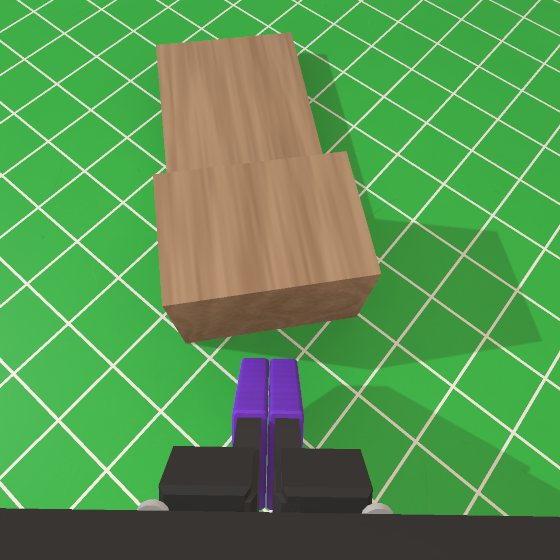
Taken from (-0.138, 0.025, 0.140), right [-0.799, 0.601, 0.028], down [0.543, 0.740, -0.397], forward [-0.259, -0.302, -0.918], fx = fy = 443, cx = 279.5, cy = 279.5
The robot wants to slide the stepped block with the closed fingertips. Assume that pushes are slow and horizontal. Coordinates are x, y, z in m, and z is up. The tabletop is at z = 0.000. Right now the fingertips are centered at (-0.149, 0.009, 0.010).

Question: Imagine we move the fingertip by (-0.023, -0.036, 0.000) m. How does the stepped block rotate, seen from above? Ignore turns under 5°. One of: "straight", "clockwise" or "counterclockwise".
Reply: straight
